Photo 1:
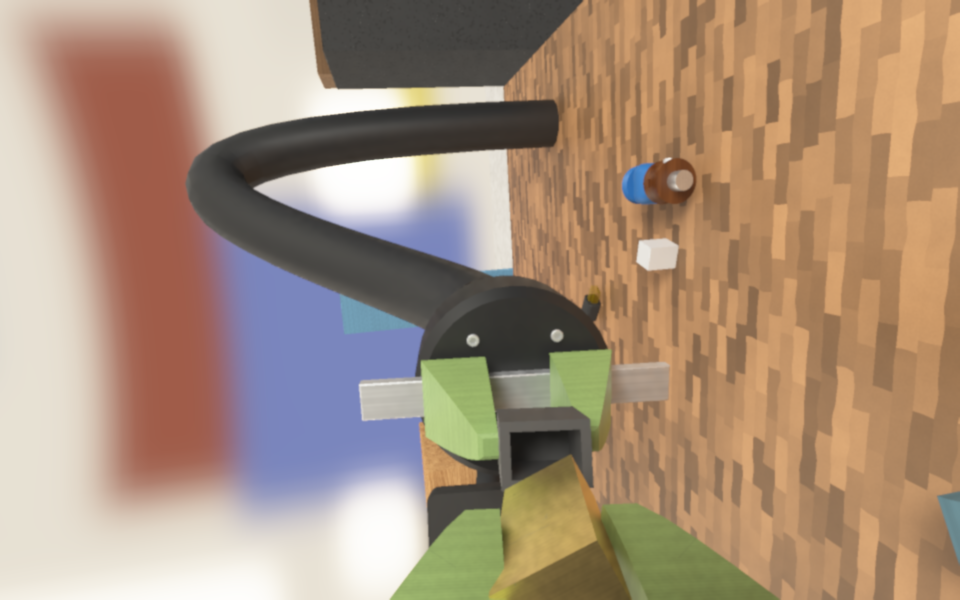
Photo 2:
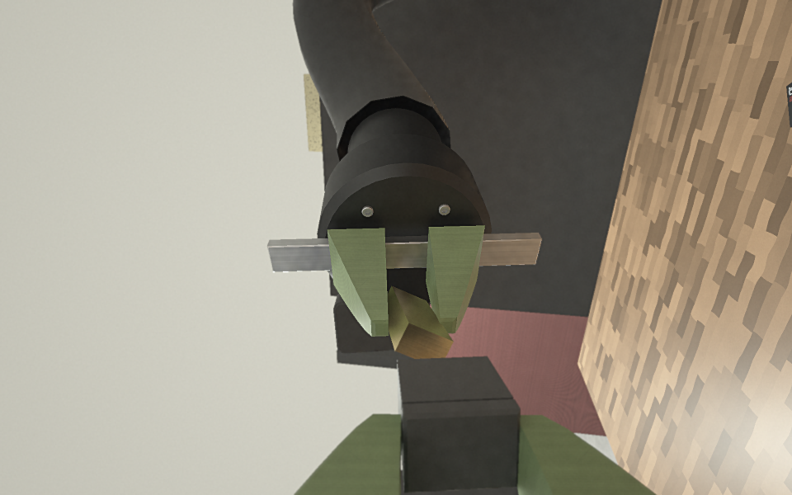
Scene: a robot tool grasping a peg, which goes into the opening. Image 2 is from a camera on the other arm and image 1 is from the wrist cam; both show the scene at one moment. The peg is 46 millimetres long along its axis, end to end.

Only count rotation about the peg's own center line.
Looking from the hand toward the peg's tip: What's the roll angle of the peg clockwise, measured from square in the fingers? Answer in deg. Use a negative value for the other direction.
-27
